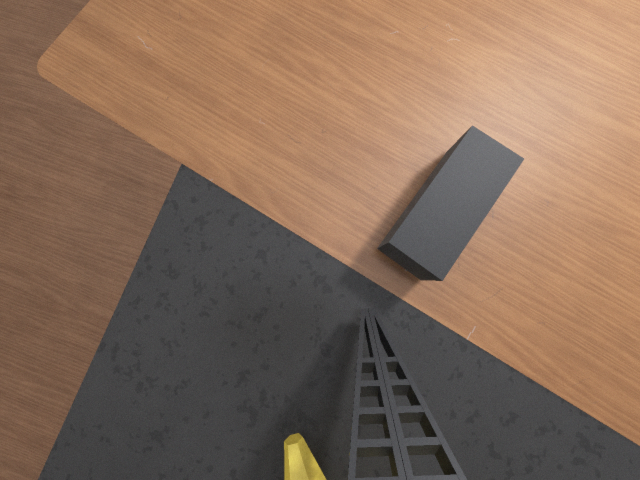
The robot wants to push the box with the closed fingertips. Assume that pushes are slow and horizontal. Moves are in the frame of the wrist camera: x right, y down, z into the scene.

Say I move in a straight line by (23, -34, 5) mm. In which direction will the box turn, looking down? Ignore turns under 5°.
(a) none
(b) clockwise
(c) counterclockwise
a

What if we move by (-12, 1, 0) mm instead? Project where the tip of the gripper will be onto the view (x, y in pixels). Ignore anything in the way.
(344, 315)

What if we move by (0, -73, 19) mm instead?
(361, 184)

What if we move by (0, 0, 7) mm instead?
(365, 310)

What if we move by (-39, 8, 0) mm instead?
(294, 327)
